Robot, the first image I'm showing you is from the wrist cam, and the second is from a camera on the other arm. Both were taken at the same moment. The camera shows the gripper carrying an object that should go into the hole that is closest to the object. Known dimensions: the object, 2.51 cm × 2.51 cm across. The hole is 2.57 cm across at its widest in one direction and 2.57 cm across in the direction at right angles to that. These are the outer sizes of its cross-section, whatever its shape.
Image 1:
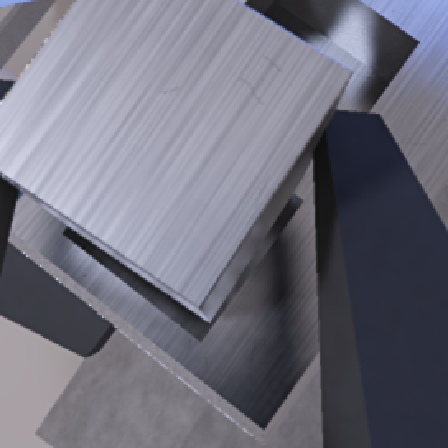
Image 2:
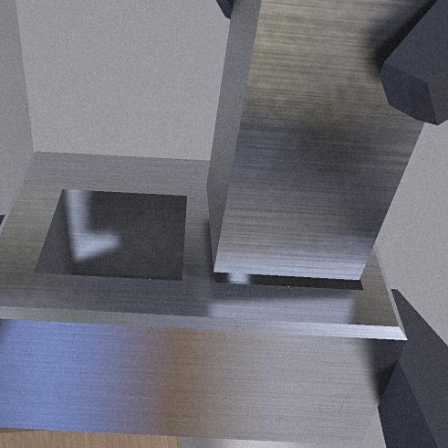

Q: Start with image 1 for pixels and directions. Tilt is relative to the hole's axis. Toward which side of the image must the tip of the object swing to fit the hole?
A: Left
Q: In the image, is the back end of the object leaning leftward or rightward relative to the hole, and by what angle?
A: Leftward, 3°
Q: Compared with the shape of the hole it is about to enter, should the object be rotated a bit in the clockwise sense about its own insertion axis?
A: Yes
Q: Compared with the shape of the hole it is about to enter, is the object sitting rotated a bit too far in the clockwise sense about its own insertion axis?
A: No
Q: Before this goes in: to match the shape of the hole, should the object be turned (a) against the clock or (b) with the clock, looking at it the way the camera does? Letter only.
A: b
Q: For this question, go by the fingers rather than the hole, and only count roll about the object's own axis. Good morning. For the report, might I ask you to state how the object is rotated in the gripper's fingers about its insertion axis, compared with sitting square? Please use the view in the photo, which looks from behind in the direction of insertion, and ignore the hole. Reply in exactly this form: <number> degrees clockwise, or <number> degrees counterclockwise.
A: 29 degrees clockwise
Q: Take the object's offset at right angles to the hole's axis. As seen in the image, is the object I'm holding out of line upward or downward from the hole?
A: upward
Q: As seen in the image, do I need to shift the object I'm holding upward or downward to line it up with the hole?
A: downward
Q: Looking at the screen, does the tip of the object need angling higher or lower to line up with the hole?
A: Lower
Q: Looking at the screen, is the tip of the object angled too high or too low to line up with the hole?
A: Too high
